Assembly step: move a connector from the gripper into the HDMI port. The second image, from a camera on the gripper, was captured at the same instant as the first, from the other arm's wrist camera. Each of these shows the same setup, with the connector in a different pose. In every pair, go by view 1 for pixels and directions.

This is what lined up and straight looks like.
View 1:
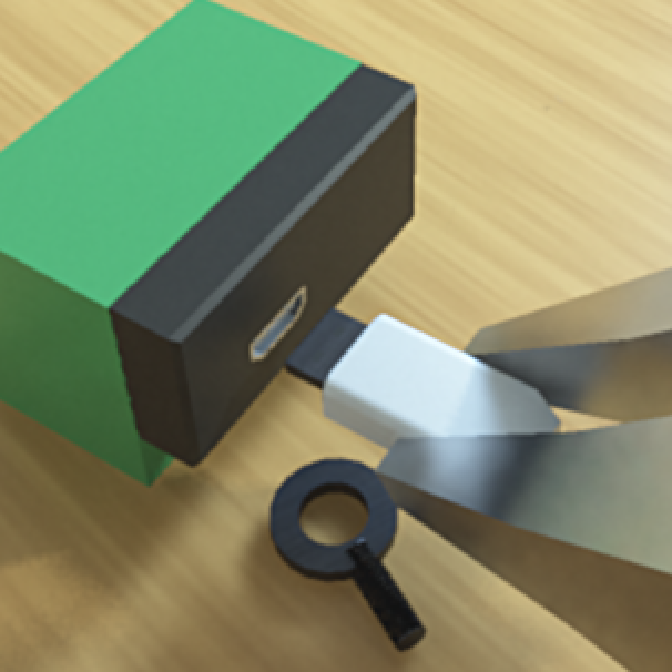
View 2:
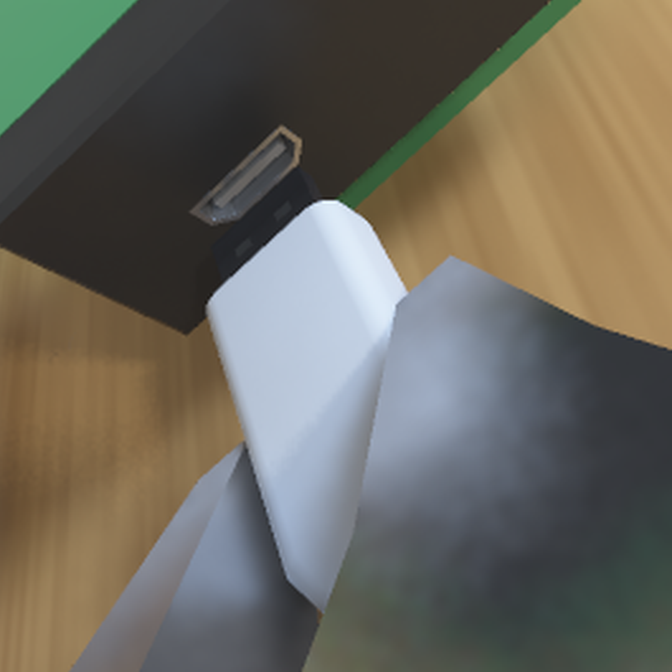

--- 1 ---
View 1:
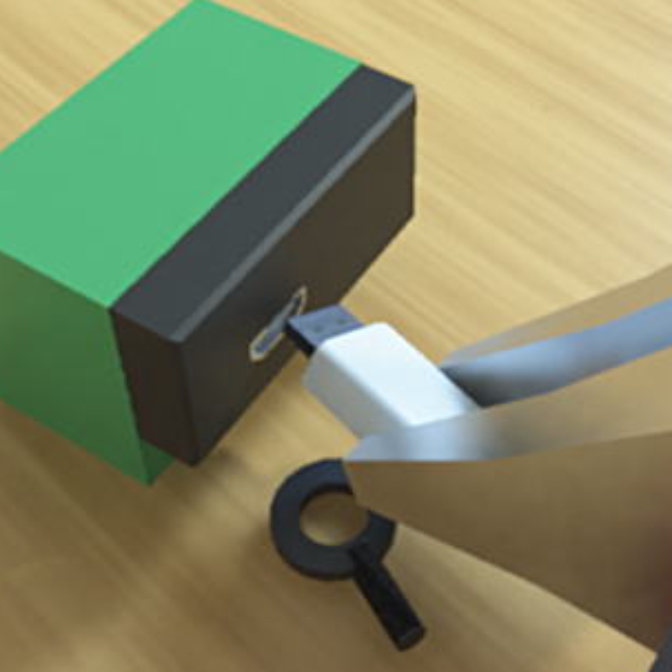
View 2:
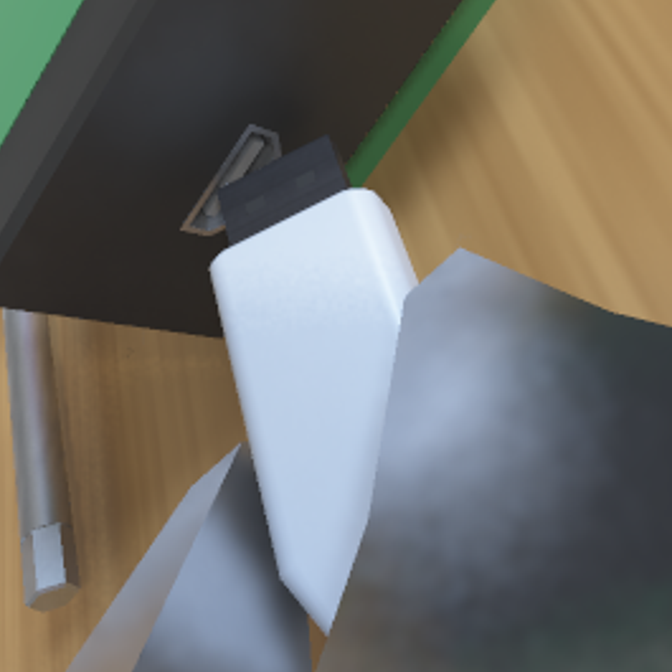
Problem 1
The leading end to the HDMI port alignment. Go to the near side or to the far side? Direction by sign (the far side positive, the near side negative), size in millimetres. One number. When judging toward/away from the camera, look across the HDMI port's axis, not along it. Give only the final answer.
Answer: -4

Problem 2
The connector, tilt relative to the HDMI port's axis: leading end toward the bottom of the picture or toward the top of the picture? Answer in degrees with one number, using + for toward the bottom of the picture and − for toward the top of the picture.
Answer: -14.2

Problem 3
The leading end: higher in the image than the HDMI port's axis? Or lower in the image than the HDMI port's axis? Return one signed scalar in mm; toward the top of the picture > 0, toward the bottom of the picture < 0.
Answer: 3

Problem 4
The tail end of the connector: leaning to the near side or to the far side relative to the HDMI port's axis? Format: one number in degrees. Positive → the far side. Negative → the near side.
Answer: -3.9

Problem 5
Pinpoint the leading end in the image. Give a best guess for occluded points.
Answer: [308, 320]

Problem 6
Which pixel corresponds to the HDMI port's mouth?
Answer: [278, 326]

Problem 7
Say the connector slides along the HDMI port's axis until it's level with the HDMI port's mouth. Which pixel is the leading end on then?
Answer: [296, 314]

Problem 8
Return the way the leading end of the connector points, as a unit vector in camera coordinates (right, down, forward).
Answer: [-0.71, -0.55, 0.45]
